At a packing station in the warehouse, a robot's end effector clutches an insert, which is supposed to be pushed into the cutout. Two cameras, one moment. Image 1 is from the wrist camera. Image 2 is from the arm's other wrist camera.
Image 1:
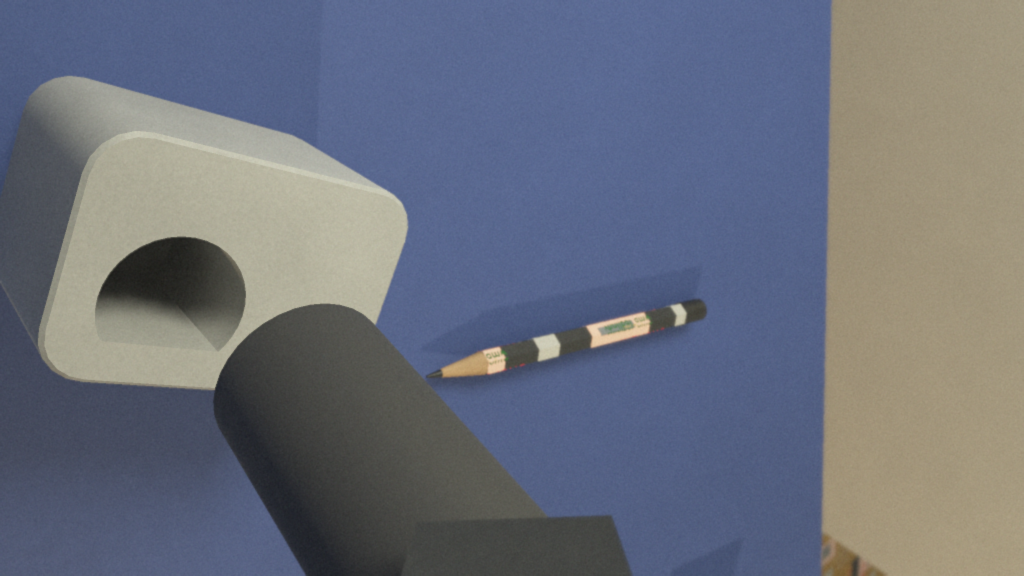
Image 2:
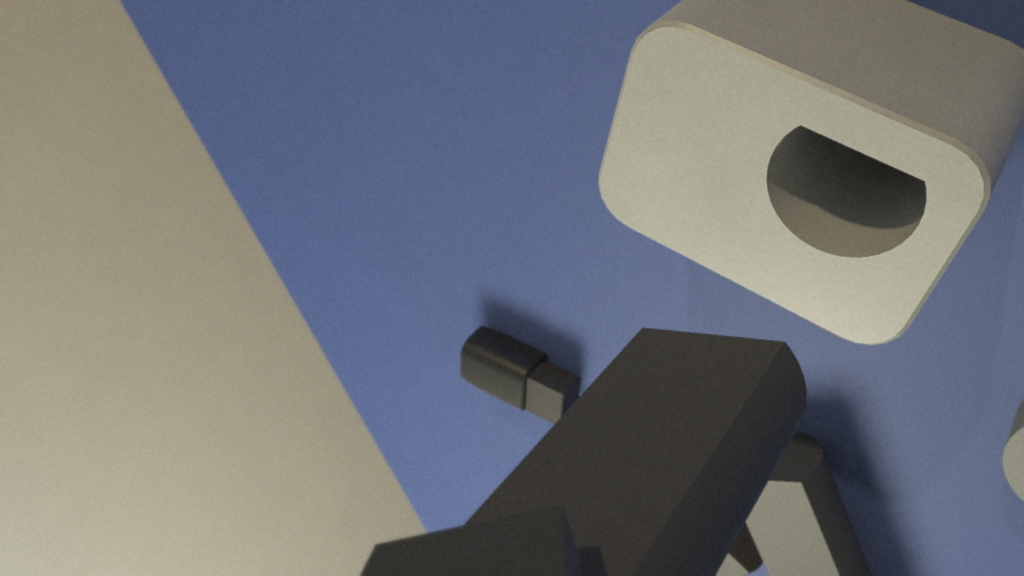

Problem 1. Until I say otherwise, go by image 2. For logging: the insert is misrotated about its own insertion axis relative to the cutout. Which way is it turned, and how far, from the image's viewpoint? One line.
counterclockwise 28 degrees
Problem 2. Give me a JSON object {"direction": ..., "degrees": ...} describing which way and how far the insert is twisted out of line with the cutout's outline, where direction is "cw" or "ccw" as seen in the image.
{"direction": "ccw", "degrees": 28}
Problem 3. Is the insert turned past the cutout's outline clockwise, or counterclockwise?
counterclockwise
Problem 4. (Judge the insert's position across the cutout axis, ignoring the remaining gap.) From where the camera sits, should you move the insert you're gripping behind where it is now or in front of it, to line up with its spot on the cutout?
In front
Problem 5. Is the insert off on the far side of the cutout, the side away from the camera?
Yes
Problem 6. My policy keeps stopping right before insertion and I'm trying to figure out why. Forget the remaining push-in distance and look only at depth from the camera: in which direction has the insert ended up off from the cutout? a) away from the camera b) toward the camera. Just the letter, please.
a
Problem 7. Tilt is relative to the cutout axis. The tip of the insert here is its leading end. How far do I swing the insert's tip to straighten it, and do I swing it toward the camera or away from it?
7°, toward the camera
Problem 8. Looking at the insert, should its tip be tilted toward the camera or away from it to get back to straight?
toward
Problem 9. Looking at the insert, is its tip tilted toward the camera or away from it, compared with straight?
away
